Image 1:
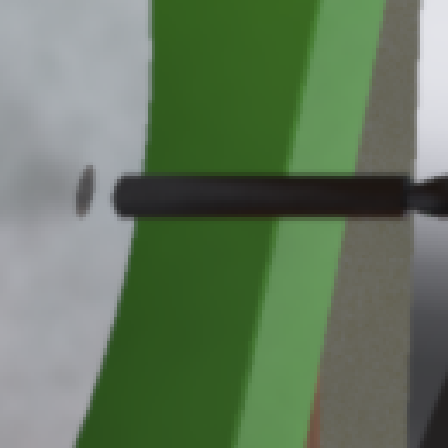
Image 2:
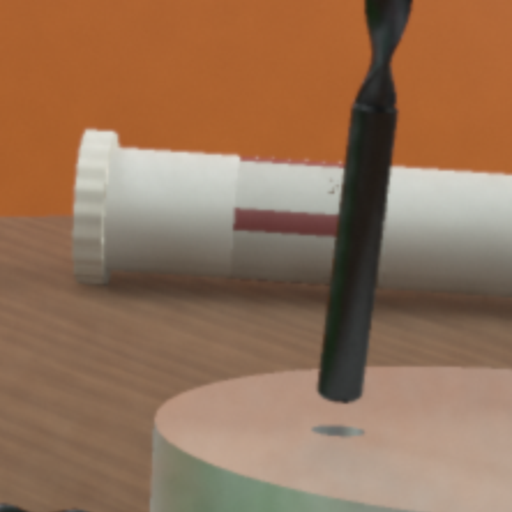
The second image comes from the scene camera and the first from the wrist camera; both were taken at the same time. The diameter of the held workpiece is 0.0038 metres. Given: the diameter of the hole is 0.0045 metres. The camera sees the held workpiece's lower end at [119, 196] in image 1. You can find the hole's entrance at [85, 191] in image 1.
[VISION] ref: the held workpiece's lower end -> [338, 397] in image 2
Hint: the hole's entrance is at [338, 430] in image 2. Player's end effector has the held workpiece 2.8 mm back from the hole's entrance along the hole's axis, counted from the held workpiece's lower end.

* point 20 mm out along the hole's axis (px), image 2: [353, 188]
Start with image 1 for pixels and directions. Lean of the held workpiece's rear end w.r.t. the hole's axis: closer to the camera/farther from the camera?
closer
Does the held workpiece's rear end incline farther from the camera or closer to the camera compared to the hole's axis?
closer
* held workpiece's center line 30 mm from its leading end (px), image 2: [384, 35]
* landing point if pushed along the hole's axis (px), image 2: [336, 430]
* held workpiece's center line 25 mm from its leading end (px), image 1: [416, 196]
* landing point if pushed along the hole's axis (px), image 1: [85, 192]
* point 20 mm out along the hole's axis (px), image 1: [324, 218]
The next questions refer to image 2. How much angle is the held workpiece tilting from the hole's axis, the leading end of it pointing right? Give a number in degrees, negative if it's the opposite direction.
-3.4
